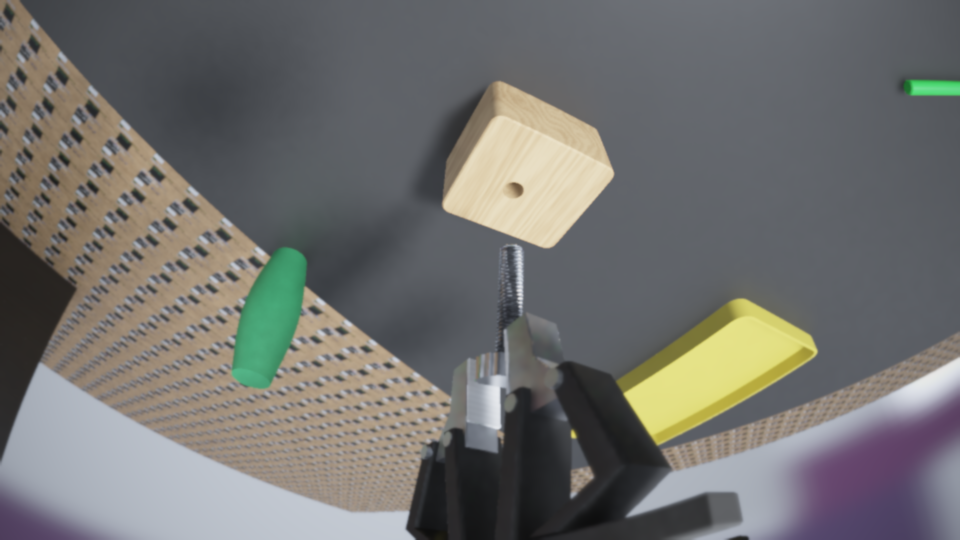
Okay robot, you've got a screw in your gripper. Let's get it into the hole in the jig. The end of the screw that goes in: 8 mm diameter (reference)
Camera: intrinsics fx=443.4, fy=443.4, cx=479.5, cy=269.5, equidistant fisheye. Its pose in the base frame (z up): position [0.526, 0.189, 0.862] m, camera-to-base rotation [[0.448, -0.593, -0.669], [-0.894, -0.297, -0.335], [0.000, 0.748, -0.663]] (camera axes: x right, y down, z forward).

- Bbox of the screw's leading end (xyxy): [500, 243, 523, 254]

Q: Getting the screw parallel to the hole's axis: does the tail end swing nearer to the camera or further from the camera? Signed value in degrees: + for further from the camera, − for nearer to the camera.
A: -16.0

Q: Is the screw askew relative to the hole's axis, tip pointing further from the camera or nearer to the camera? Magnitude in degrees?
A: 16.0 degrees nearer
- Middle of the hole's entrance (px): (513, 190)

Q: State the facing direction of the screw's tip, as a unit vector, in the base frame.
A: [0.28, 0.08, -0.96]
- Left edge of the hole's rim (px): (502, 191)
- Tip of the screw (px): (511, 249)
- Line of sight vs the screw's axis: 62.1 degrees
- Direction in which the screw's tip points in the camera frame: [0.06, -0.90, 0.42]
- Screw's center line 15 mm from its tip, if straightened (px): (514, 284)

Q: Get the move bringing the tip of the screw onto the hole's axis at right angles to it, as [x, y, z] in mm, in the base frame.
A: [-0.6, -3.1, 0.0]
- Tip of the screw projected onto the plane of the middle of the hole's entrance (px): (507, 186)

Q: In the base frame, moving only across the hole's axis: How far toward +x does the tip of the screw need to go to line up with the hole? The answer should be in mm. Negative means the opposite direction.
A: -0.6
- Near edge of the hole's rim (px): (512, 182)
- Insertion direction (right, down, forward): [0.00, -0.75, 0.66]

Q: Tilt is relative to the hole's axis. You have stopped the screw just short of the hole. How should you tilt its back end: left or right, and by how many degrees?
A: Right, 5.1°

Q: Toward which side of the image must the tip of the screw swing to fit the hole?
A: Left
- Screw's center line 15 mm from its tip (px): (510, 291)

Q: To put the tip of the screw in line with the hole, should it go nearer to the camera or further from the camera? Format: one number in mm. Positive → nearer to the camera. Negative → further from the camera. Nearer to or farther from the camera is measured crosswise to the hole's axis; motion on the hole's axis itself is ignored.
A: -2.2

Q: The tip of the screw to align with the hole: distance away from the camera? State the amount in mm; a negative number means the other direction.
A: 2.2
